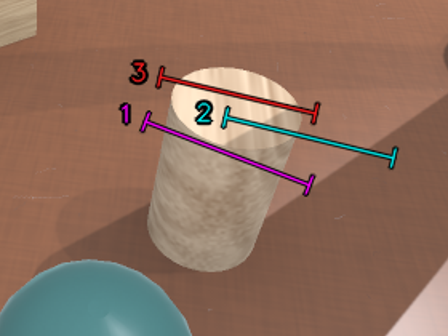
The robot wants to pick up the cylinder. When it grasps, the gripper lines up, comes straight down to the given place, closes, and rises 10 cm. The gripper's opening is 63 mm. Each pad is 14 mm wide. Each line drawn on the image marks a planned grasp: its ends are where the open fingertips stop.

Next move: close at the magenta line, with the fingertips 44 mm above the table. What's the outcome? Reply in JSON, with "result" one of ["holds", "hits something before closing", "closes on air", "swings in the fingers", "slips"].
{"result": "holds"}
